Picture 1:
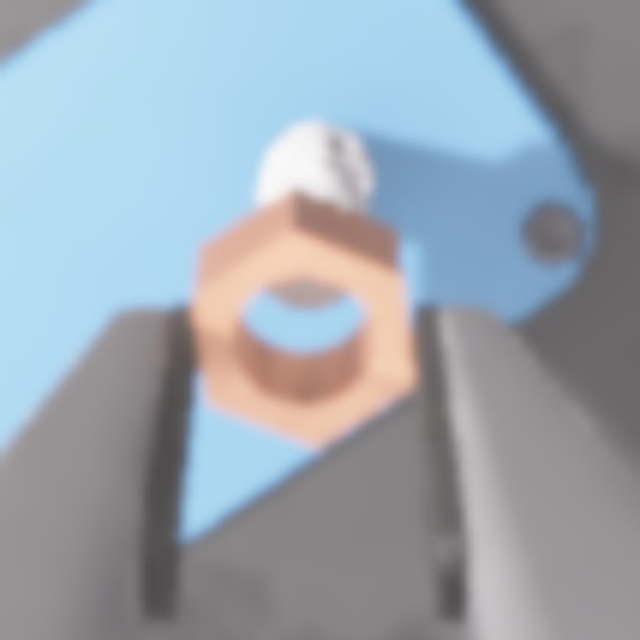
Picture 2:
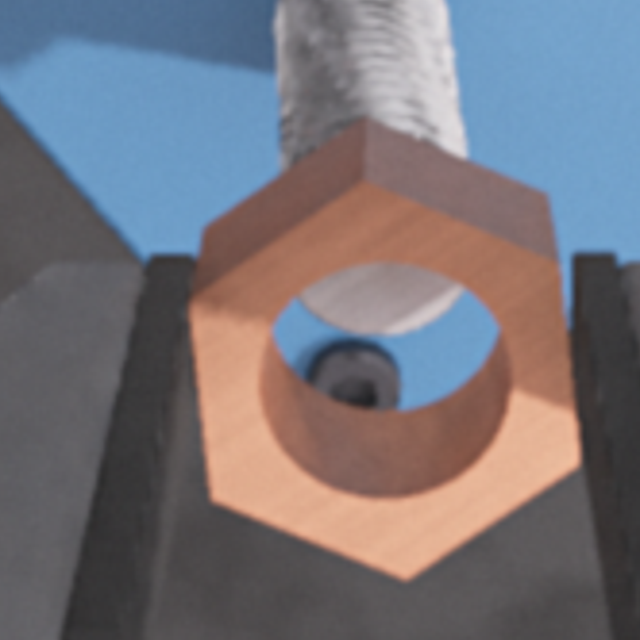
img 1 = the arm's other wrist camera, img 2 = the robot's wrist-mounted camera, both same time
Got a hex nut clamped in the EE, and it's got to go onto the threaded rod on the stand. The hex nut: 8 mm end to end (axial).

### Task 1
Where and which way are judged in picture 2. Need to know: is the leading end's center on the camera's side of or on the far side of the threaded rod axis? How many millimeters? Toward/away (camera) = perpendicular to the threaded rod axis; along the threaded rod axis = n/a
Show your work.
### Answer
Picture 2: leading end at [385, 301], threaded rod at [379, 254]
Picture 1: leading end at [303, 288], threaded rod at [307, 256]
Let g be the gap along the axis, d the offset away from picture 2's camera, and s the offset to the right in picture 2
s ≈ 0.1 mm
In picture 2 it looks 2.1 mm out along the axis: 0.53 g + 0.85 d = 2.1
In picture 1 it looks 2.6 mm out along the axis: 0.3 g - 0.93 d + 0.19 s = 2.6
Solving: g = 5.5 mm, d = -1.0 mm
=> Camera's side, 1.0 mm
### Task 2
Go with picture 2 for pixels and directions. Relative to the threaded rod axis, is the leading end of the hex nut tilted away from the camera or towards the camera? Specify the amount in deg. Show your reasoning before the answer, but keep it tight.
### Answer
If it were straight, the hex nut would be seen about 33° from end-on
It's seen about 24° from end-on
Its back end leans 33 - 24 = 9° towards the camera, so its leading end points away from the camera
=> Away, 9°
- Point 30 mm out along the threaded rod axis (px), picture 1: [288, 391]
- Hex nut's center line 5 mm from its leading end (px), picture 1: [303, 319]
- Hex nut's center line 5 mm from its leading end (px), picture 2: [385, 347]
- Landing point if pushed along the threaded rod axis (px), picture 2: [380, 237]
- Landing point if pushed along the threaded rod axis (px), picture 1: [306, 267]
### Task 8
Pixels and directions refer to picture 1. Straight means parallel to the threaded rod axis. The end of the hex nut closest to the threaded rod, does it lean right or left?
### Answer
It leans left.
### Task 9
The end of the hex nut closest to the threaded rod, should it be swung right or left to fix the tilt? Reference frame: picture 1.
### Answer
It should be swung right.
